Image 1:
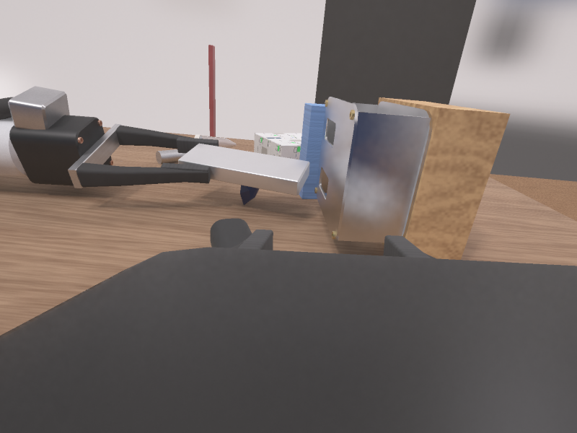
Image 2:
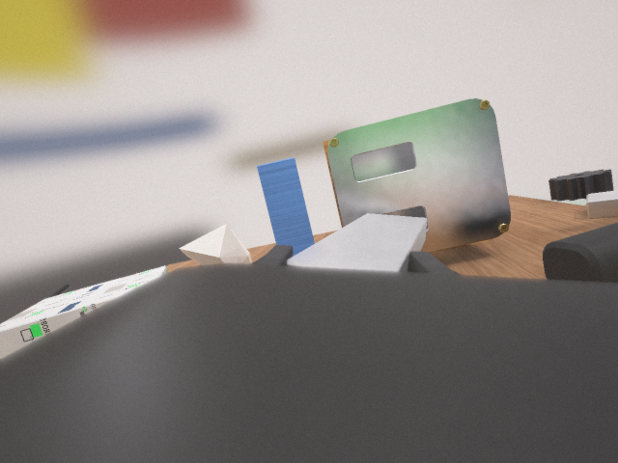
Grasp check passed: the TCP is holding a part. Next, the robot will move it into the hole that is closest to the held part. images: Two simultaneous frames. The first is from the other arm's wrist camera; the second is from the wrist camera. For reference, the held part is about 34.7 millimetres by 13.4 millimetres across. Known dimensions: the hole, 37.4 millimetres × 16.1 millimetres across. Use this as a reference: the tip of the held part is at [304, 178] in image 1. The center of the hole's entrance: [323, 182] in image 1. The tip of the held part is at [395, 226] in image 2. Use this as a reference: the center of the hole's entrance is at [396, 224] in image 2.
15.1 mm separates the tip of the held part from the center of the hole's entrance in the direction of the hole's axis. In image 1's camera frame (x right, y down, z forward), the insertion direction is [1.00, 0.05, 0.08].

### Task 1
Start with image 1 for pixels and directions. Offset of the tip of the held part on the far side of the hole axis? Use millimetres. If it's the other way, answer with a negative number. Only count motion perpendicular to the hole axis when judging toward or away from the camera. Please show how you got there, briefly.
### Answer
Image 1: leading end at [304, 178], hole at [323, 182]
Image 2: leading end at [395, 226], hole at [396, 224]
Let g be the gap along the axis, d the offset away from image 1's camera, and s the offset downward in image 1
s ≈ -2.3 mm
In image 1 it looks 15.3 mm out along the axis: 0.98 g + 0.18 d = 15.3
In image 2 it looks 1.2 mm across the axis (down is positive): 0.91 d + 0.41 s = 1.2
Solving: g = 15.2 mm, d = 2.4 mm
Answer: 2.4

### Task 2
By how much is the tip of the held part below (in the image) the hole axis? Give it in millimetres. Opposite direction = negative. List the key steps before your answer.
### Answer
Leading end at [304, 178], hole at [323, 182]
Gap along the axis ≈ 15.1 mm
Pushed straight in, it lands at [323, 179]
Its miss has a component of 2.9 px up in the image
Scale that way ≈ 1.25 px/mm
Offset = 2.9 / 1.25 = 2.3 mm
Answer: -2.3

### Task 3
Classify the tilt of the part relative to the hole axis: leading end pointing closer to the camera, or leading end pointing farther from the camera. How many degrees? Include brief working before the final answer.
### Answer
If it were straight, the part would be seen about 83° from end-on
It's seen about 101° from end-on
Its tail end leans 101 - 83 = 18° farther from the camera, so its leading end points closer to the camera
Answer: closer, 18°

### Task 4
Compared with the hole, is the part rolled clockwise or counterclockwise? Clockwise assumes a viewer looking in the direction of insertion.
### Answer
clockwise

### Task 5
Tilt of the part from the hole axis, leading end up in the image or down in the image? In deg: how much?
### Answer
down, 6°

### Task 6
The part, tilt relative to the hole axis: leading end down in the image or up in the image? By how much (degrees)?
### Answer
down, 6°
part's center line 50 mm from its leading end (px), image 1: [246, 168]
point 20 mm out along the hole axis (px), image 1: [298, 180]
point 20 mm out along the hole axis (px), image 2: [402, 229]
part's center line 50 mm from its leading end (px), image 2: [375, 246]
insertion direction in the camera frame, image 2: [0.09, -0.15, 0.98]
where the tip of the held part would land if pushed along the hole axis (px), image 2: [390, 223]
